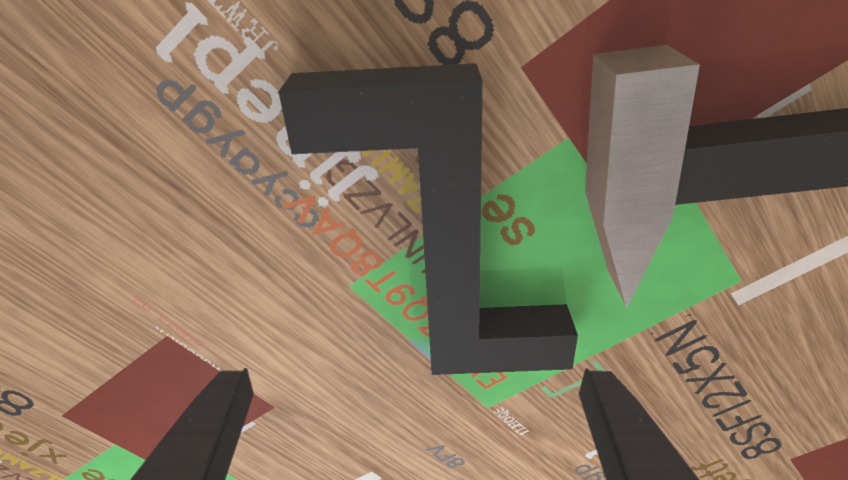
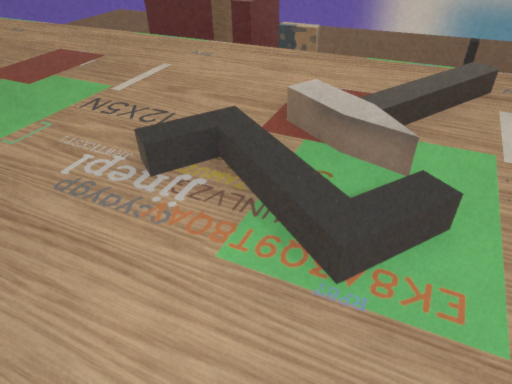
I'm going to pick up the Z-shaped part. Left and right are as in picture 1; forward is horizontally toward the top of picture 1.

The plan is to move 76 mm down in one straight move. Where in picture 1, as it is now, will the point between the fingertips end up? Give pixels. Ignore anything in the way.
[417, 216]

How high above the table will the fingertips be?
42 mm

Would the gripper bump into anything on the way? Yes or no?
No
